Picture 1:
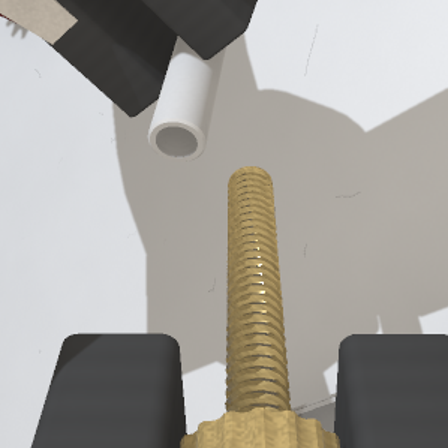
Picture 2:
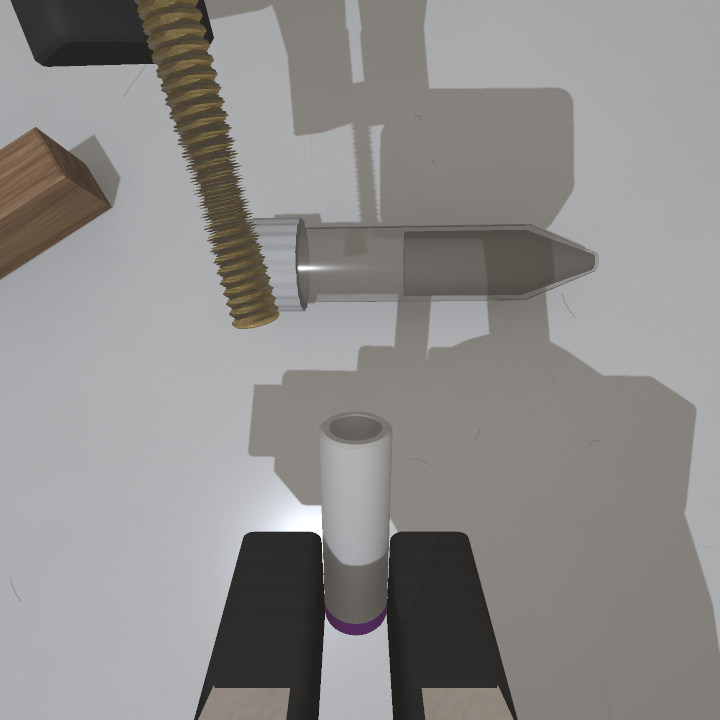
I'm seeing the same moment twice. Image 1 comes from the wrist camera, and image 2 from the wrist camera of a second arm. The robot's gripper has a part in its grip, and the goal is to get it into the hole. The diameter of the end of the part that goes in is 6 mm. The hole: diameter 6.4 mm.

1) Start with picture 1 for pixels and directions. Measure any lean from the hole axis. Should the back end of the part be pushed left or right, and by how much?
Left, 5°
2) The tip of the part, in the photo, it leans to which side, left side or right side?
left
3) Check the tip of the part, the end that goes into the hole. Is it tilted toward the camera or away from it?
Away from it
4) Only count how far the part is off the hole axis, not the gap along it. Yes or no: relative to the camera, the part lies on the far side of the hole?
No
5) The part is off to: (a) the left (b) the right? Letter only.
b
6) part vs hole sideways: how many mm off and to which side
11 mm, right
